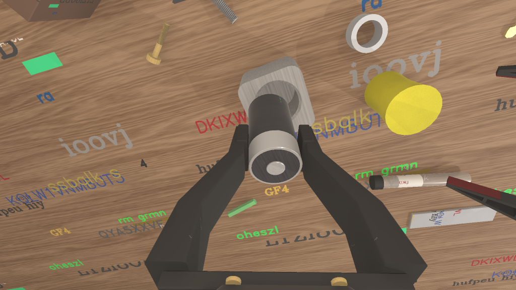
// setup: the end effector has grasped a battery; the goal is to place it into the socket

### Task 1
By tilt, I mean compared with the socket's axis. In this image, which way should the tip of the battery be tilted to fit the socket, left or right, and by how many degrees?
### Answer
Right, 2 degrees

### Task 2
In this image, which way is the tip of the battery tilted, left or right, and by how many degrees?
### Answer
Left, 2 degrees

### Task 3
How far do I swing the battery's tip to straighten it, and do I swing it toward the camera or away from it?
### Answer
12°, away from the camera

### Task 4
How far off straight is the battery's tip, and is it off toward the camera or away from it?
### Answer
12°, toward the camera

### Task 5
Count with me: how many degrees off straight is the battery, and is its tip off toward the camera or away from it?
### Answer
12 degrees, toward the camera.

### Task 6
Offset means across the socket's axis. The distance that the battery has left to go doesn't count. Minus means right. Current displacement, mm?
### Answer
8.2 mm

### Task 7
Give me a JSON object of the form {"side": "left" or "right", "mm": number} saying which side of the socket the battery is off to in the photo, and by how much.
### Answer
{"side": "left", "mm": 8.2}
